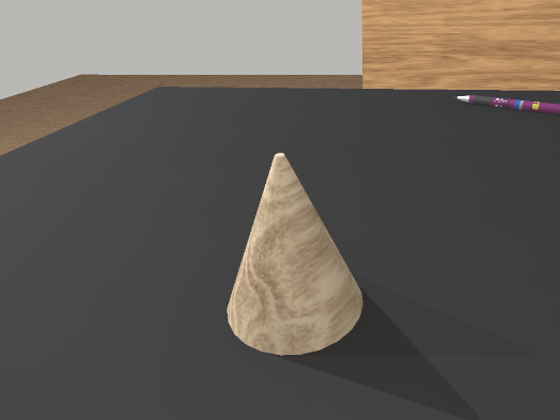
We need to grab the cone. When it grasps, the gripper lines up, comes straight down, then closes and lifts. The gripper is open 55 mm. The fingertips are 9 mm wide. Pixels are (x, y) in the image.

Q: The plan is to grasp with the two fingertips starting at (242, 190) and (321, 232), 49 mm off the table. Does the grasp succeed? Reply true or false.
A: true
